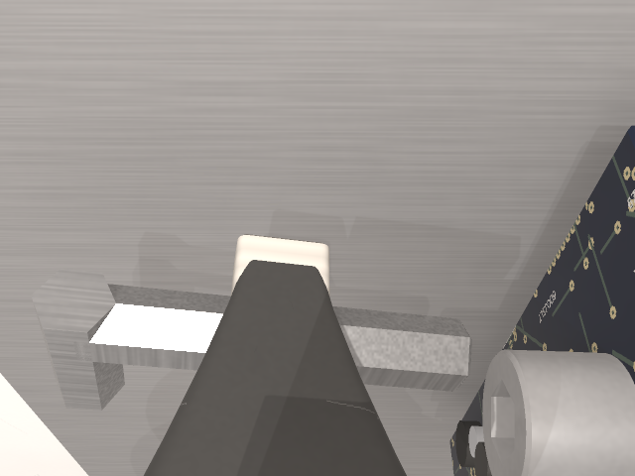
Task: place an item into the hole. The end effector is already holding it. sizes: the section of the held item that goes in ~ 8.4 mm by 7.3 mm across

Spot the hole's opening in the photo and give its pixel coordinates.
(502, 421)
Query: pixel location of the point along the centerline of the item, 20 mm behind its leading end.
(291, 339)
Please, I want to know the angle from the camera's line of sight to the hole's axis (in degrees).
72
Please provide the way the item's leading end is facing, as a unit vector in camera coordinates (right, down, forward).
[0.98, 0.11, 0.14]
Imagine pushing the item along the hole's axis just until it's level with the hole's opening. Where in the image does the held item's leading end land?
(480, 356)
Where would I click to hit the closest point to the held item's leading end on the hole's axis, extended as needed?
(479, 420)
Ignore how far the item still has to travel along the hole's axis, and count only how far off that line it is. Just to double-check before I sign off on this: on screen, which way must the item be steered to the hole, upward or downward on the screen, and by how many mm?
Downward, 7 mm
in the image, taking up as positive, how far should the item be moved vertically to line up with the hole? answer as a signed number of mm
-7 mm
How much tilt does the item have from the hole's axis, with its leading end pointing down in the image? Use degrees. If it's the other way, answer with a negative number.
3
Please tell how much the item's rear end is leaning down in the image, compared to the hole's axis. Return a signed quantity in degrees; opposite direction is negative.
-3
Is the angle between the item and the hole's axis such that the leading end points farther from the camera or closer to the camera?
Farther
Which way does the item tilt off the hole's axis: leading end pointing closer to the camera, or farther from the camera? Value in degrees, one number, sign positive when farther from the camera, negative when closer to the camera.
7
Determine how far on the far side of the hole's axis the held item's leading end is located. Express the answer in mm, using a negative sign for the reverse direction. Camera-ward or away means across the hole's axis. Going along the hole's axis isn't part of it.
7
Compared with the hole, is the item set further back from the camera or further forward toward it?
Further back
